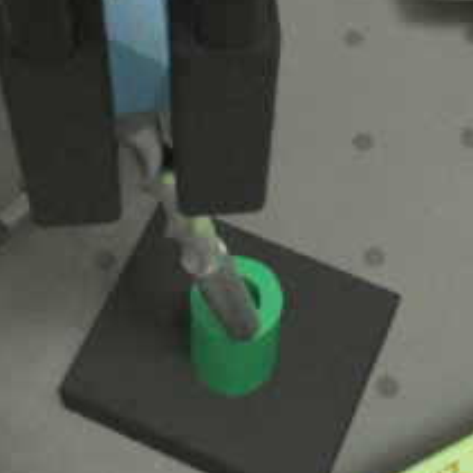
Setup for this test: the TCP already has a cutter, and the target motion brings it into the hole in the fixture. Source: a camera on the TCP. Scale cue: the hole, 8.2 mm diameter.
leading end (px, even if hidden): (242, 324)
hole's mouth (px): (236, 298)
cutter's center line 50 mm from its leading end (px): (176, 205)
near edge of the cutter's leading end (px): (241, 339)
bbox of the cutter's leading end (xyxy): [227, 309, 257, 339]
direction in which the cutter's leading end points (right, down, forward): [0.21, 0.45, 0.87]
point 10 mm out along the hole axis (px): (238, 272)
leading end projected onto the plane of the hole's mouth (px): (241, 332)
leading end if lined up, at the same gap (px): (237, 289)
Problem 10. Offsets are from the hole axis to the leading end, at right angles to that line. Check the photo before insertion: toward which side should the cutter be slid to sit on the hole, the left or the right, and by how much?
The left, 1.2 mm
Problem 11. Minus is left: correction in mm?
-1.2 mm
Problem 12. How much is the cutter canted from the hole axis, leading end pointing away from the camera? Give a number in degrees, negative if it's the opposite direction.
+6.2
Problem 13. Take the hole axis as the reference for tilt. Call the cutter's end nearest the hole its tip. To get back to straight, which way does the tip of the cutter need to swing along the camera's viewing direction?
Toward the camera
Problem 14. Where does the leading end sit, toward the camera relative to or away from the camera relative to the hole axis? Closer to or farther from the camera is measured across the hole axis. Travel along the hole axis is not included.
toward
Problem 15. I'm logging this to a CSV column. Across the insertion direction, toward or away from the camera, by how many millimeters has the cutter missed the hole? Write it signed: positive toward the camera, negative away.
5.9
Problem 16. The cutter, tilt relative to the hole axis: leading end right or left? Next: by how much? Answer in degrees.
right, 10.8°
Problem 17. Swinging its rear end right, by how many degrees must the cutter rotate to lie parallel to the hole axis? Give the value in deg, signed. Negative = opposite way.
+10.8
